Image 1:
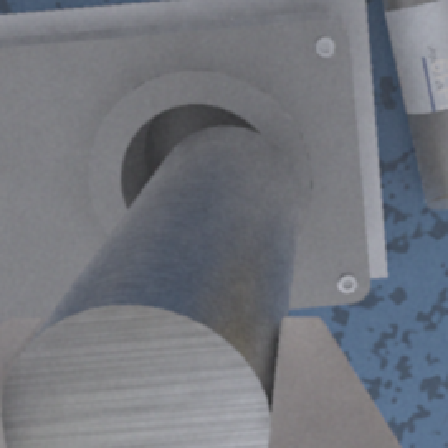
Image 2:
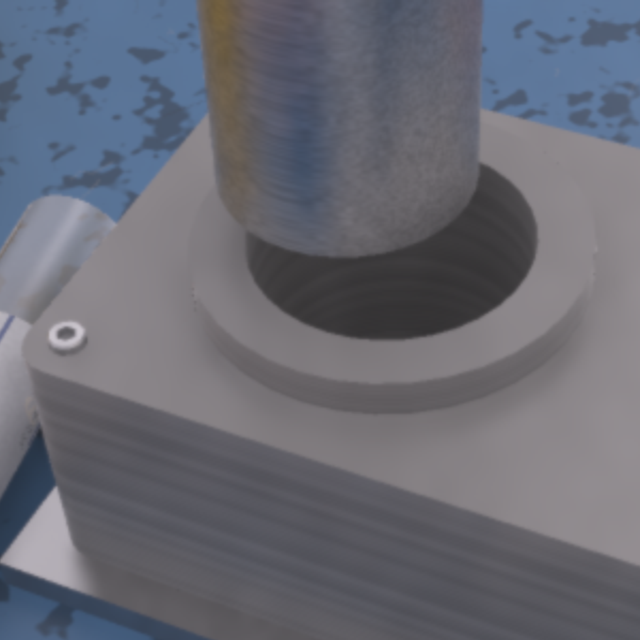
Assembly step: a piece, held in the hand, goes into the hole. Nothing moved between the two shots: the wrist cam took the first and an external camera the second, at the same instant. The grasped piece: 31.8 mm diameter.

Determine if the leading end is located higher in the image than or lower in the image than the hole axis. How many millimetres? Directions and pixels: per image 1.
lower, 1.7 mm

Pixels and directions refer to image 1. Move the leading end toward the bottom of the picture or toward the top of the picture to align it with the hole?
up

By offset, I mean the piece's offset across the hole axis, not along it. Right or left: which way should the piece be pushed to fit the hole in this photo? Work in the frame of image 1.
It should be pushed to the left.

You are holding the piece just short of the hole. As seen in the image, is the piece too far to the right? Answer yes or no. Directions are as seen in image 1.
Yes

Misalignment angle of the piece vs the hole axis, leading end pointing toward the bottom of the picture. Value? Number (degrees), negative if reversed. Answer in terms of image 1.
-1

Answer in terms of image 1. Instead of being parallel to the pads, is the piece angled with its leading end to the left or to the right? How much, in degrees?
right, 1 degree

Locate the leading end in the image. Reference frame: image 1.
(229, 199)

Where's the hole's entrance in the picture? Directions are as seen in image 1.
(201, 184)

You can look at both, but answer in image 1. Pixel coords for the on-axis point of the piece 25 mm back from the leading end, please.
(216, 230)

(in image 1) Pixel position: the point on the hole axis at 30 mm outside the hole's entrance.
(184, 218)

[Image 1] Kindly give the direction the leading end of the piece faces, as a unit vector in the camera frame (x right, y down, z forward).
[-0.04, -0.40, 0.92]

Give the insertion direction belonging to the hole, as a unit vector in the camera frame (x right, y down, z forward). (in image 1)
[-0.05, -0.39, 0.92]

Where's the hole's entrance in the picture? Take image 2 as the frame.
(391, 237)

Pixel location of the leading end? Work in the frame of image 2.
(346, 169)

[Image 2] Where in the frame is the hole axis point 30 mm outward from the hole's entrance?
(380, 29)

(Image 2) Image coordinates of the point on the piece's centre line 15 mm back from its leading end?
(342, 65)

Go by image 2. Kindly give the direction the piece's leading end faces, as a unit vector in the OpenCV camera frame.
[0.02, 0.65, 0.76]

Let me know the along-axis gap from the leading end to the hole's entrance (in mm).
6.8 mm

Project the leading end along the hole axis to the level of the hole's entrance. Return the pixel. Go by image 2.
(350, 212)

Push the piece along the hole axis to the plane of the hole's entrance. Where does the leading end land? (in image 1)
(232, 191)

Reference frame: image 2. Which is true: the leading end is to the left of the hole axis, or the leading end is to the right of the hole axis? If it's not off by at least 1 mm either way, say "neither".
left

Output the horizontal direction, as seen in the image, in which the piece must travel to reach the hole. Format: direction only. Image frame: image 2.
right
